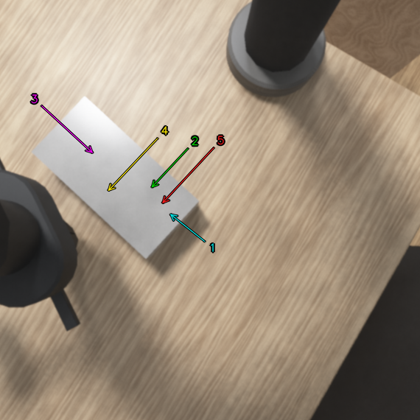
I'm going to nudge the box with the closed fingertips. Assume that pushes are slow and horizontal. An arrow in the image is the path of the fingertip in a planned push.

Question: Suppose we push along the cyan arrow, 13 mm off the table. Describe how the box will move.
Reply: It slides along with almost no turn.

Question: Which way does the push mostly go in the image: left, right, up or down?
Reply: left

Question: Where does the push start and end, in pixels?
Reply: From (204, 241) to (170, 214)
